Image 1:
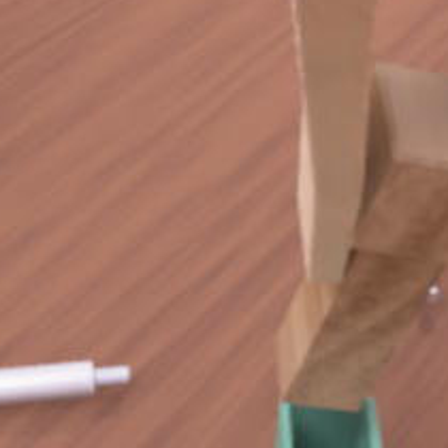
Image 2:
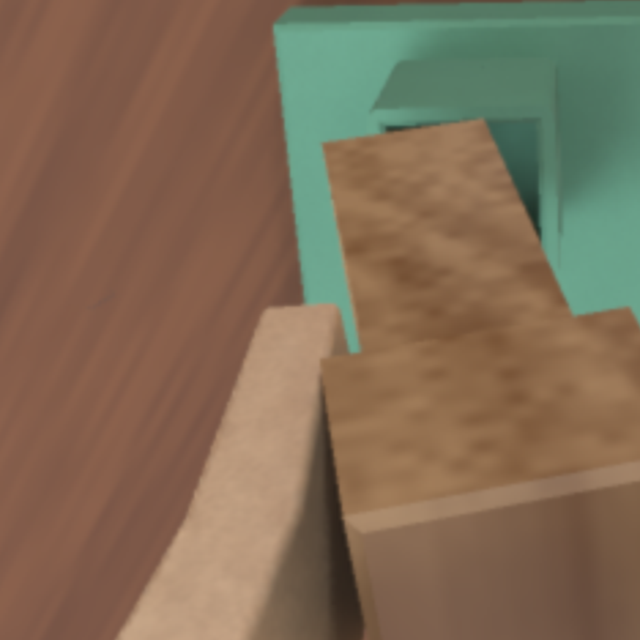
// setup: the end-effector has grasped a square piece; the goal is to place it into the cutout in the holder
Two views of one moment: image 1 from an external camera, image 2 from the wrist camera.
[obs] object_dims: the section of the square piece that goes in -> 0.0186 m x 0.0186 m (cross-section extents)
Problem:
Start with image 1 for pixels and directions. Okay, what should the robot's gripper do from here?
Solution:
Swing the square piece's rear end 13° left and 5° to the far side, pivoting on its tip. Twist it 3° clockwise, as seen from its rear end. Move the square piece 5.3 mm right and 2.9 mm to the near side. Then push it straight in.
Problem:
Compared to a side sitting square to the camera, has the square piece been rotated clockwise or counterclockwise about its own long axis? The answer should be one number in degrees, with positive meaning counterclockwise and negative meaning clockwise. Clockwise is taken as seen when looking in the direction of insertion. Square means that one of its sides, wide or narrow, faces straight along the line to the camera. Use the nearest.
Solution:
27
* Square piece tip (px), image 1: (316, 374)
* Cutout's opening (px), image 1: (330, 429)
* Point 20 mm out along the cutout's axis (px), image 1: (340, 371)
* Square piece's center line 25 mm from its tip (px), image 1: (352, 306)
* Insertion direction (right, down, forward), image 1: [-0.06, 0.70, 0.71]
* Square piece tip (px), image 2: (414, 205)
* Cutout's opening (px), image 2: (465, 198)
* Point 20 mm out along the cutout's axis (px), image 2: (453, 248)
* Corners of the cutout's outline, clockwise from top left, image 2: (384, 127), (536, 123), (542, 267), (397, 270)
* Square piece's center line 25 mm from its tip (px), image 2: (444, 302)
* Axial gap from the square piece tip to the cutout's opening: 15.0 mm
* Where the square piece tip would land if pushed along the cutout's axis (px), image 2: (426, 170)
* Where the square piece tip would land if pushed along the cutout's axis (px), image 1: (310, 417)
